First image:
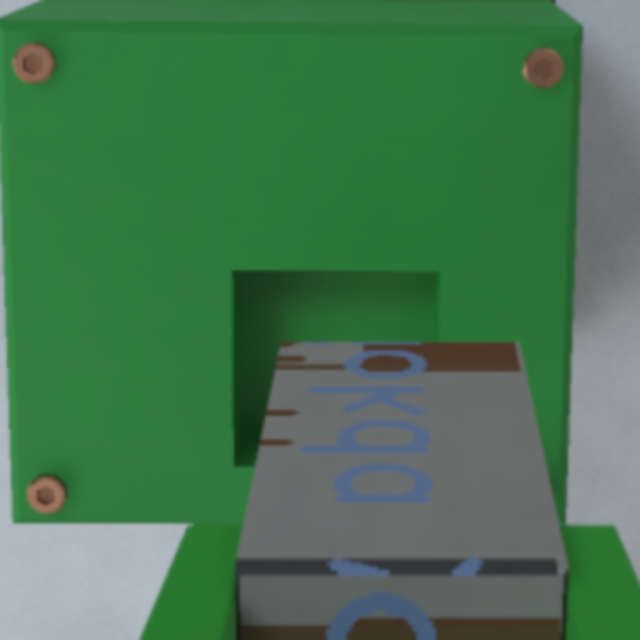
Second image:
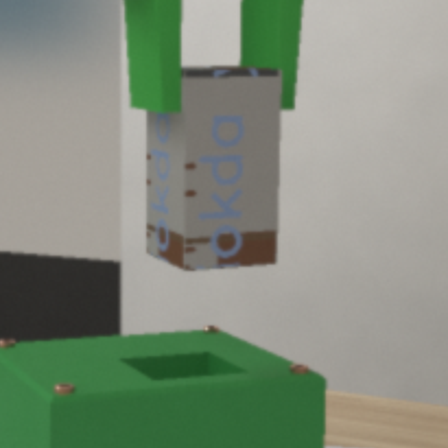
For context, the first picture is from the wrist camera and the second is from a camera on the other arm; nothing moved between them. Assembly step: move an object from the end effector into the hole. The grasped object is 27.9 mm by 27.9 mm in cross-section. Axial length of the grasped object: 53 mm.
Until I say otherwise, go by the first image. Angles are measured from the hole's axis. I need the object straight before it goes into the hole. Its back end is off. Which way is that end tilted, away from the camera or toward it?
Away from the camera.

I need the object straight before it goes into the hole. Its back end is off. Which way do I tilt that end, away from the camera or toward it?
Toward the camera.

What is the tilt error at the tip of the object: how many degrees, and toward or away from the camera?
2.9° toward the camera

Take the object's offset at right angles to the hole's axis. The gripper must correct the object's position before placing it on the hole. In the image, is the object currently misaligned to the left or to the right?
To the right

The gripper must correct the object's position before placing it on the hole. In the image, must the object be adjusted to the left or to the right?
To the left

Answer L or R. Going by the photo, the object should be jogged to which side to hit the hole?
L
